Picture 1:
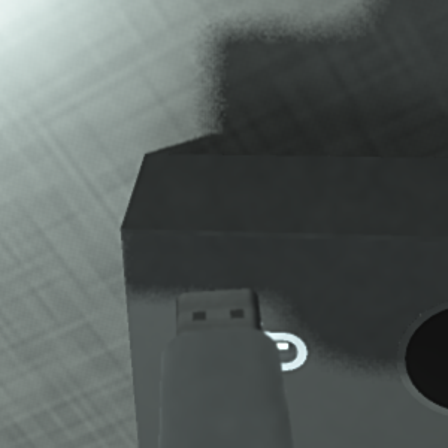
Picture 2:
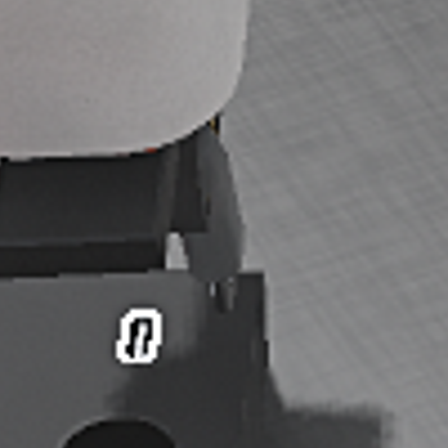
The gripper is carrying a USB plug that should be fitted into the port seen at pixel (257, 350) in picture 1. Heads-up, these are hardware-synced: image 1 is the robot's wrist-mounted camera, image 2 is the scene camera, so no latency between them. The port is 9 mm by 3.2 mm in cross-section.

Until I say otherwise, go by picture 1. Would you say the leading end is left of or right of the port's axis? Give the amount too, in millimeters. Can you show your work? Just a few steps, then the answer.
Leading end at (217, 298), port at (257, 350)
Gap along the axis ≈ 5.2 mm
Pushed straight in, it lands at (220, 265)
Its miss has a component of 42.0 px left
Scale that way ≈ 9.14 px/mm
Offset = 42.0 / 9.14 = 4.6 mm
Answer: 4.6 mm left
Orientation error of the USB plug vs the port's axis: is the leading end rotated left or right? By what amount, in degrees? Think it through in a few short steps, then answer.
Leading end at (217, 298)
10 mm back along its center line: (222, 384)
If it were straight, that would be at (209, 375)
The difference has a component of 13.5 px right
At about 11.31 px/mm, that's 13.5 / 11.31 = 1.2 mm
Its rear end leans asin(1.2 / 10) = 7° that way, so its leading end points left
Answer: 7° left
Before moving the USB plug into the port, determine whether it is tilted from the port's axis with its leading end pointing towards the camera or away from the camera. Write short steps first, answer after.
If it were straight, the USB plug would be seen about 40° from end-on
It's seen about 46° from end-on
Its rear end leans 46 - 40 = 6° away from the camera, so its leading end points towards the camera
Answer: Towards
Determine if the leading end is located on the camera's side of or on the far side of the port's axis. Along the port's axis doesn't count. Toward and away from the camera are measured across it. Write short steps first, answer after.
Picture 1: leading end at (217, 298), port at (257, 350)
Picture 2: leading end at (225, 291), port at (139, 336)
Let g be the gap along the axis, d the offset away from picture 1's camera, and s the offset to the right in picture 1
s ≈ -4.6 mm
In picture 1 it looks -4.5 mm out along the axis: 0.68 g + 0.73 d + 0.03 s = -4.5
In picture 2 it looks 11.6 mm across the axis (right is positive): -0.97 d - 0.23 s = 11.6
Solving: g = 5.3 mm, d = -10.9 mm
Answer: Camera's side
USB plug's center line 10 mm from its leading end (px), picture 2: (213, 238)
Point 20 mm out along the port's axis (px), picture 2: (131, 219)
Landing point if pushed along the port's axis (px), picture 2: (227, 321)
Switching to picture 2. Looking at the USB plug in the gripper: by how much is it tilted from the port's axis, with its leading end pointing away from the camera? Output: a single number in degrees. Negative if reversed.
6
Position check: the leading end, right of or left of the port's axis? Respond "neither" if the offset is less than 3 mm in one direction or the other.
Right
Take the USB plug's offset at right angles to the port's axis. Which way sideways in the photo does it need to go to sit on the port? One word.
left
